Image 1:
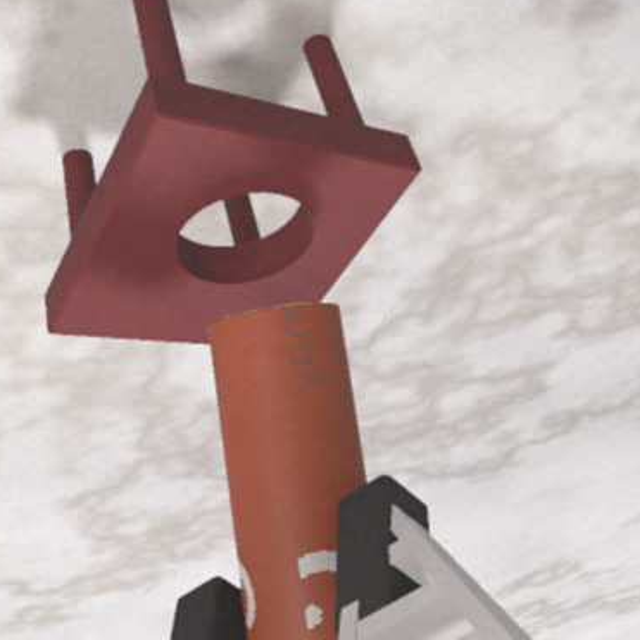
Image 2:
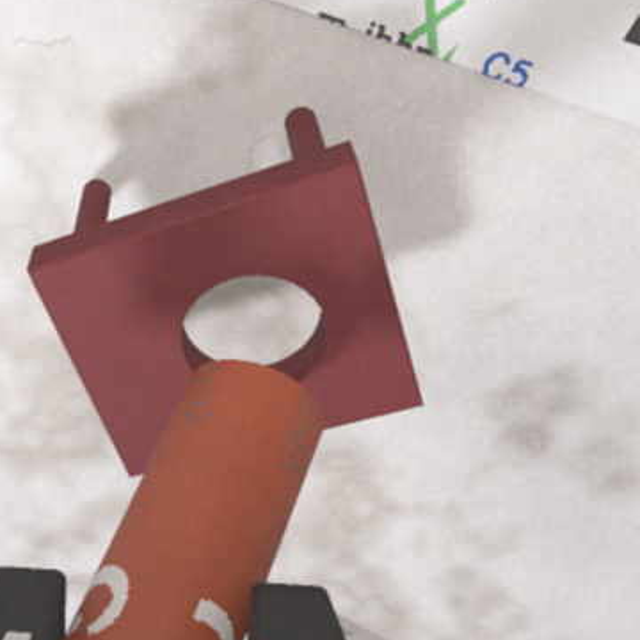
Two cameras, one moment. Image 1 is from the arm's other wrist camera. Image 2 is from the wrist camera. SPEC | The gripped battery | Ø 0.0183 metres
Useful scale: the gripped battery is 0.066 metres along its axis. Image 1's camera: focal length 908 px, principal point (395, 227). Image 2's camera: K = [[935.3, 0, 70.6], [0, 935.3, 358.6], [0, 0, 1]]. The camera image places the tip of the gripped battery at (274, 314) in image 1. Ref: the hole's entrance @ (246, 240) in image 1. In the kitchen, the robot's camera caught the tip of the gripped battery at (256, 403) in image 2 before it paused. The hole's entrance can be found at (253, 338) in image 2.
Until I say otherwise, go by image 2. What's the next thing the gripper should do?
Tilt the gripped battery's back end 23° right and 16° closer to the camera, pivoting on its leading end. Shift the gripped battery 2.1 mm closer to the camera. Then slide it straight in.
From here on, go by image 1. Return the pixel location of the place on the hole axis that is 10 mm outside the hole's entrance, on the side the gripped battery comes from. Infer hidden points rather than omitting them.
(260, 295)
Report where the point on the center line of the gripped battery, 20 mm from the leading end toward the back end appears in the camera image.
(294, 460)
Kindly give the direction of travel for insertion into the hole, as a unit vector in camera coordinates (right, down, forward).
[-0.29, -0.75, 0.60]
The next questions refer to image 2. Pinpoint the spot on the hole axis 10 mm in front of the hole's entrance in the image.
(257, 380)
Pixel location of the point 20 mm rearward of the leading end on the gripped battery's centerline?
(201, 531)
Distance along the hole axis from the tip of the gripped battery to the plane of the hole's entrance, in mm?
12.3 mm
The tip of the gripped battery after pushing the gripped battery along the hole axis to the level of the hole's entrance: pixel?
(251, 351)
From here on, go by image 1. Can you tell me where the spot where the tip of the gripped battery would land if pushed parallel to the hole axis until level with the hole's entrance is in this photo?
(256, 246)
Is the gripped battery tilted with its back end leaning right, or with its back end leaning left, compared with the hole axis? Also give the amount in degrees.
7° left
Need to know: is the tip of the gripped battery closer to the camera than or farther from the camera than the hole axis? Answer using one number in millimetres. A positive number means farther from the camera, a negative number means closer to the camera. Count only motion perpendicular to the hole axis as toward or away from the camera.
1.8
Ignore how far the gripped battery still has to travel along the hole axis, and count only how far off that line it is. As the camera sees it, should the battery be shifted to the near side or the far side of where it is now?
the near side
